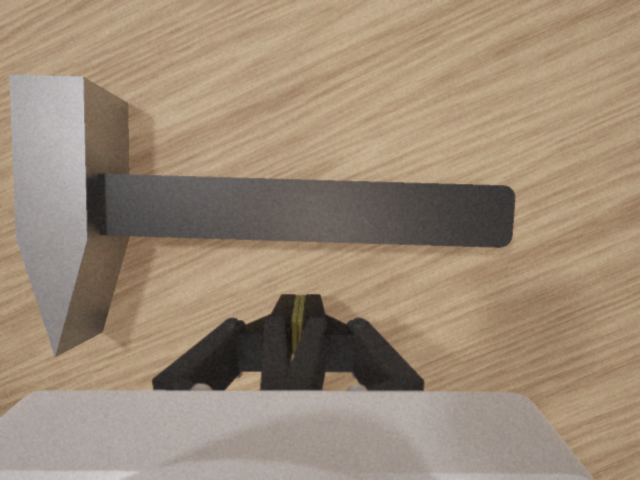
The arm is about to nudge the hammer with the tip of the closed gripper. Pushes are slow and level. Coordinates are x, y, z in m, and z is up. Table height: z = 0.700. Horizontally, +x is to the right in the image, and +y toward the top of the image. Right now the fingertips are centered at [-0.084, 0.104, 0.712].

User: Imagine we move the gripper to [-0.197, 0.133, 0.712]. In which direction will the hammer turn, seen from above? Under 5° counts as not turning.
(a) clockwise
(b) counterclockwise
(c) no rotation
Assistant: a

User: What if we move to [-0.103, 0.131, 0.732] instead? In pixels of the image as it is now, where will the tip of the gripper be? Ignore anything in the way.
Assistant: [245, 255]
